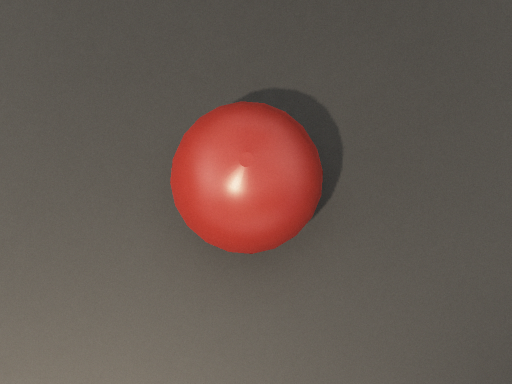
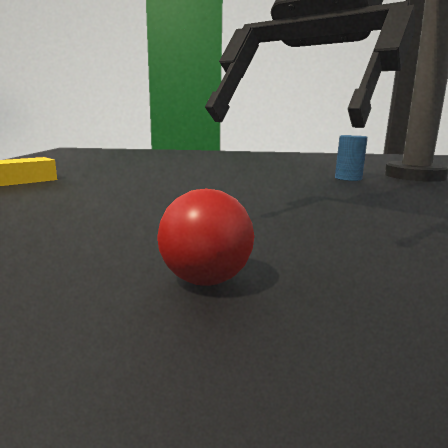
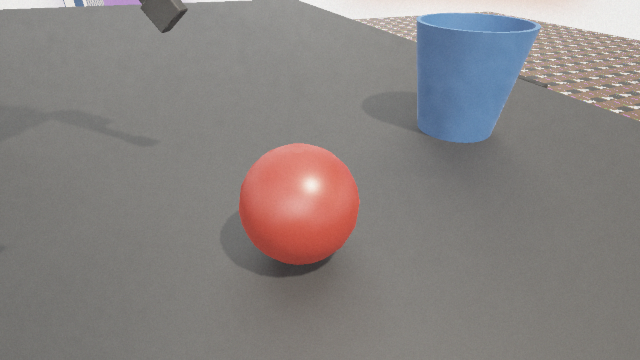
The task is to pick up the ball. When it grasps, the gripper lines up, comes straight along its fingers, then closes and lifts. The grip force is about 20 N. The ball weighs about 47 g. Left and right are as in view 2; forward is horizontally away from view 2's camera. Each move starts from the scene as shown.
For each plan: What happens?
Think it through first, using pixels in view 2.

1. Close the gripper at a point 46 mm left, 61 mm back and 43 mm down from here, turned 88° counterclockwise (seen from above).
Open fingertips: (130, 214) and (253, 184)
Their height above the table: 48 mm
Way in: clear.
The fingers overlap it by 6 mm from their tips.
They meet a corner or a slope.
That's too steep for friction to hold.
Answer: It slips out of the fingers as they lift.

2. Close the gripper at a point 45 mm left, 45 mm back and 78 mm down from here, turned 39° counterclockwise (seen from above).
Open fingertips: (124, 243) and (285, 244)
Their height above the table: 13 mm
Way in: clear.
The fingers overlap it by 14 mm from their tips.
They meet a corner or a slope.
That's too steep for friction to hold.
Answer: It slips out as the fingers close.

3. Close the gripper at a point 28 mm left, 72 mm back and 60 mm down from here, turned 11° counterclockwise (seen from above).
Open fingertips: (158, 218) and (329, 247)
Their height above the table: 31 mm
Way in: clear.
The fingers overlap it by 21 mm from their tips.
Width at the pads: 50 mm
Once gripped, the pads press on it about 15° from head-on.
Weight: about 47 g
Center of mass: (206, 236)
The pads can hold that.
Answer: It's held firmly, and lifts cleanly.

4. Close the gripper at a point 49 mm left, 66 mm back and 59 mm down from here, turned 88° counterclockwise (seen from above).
Open fingertips: (123, 251) and (249, 209)
Their height above the table: 32 mm
Way in: clear.
The fingers overlap it by 20 mm from their tips.
Width at the pads: 49 mm
Once gripped, the pads press on it about 15° from head-on.
Weight: about 47 g
Center of mass: (206, 236)
The pads can hold that.
Answer: It's held firmly, and lifts cleanly.

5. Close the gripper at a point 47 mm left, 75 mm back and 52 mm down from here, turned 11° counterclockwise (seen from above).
Open fingertips: (125, 206) and (295, 232)
Their height above the table: 39 mm
Way in: clear.
The fingers overlap it by 21 mm from their tips.
Width at the pads: 49 mm
Once gripped, the pads press on it about 15° from head-on.
Weight: about 47 g
Center of mass: (206, 236)
The pads can hold that.
Answer: It's held firmly, and lifts cleanly.

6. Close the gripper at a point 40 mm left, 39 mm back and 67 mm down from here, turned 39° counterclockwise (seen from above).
Open fingertips: (134, 225) and (293, 226)
Their height above the table: 24 mm
Way in: clear.
The fingers overlap it by 4 mm from their tips.
They meet a corner or a slope.
That's too steep for friction to hold.
Answer: It slips out as the fingers close.
